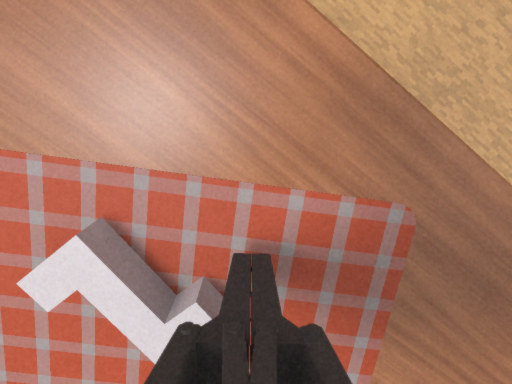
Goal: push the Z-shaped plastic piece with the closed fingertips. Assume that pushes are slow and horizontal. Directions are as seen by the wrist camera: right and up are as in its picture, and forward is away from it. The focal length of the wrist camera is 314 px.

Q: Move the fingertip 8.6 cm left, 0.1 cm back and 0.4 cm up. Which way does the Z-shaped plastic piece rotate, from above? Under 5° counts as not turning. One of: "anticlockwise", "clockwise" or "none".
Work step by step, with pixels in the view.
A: The push goes from (251, 274) to (83, 267).
In the view, it goes mostly left.
The center of mass is at (131, 292). Projected to the push's height, it's at (127, 298).
The push's line passes above the center of mass.
Pushing left, above the center of mass, turns it counterclockwise.
Answer: anticlockwise

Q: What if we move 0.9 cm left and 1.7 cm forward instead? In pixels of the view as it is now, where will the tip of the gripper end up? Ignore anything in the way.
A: (235, 266)
